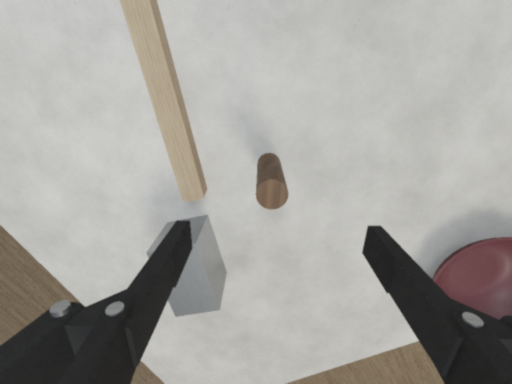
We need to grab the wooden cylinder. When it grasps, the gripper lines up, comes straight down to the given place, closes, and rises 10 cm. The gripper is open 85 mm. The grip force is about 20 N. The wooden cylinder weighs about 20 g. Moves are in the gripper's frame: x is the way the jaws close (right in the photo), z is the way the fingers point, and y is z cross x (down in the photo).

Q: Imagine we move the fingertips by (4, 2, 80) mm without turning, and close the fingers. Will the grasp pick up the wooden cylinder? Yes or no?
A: Yes

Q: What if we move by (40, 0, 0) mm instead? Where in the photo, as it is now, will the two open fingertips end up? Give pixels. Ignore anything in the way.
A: (273, 236) and (447, 241)

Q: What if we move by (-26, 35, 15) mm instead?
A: (159, 269) and (300, 273)

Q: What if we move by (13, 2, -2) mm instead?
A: (216, 241) and (392, 246)

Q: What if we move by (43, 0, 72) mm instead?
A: (272, 185) and (386, 188)

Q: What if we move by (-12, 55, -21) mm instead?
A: (165, 351) and (336, 356)

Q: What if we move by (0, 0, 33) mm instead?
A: (206, 205) and (344, 209)

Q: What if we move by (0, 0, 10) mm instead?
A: (196, 224) and (357, 229)

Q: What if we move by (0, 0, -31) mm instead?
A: (170, 278) and (396, 285)
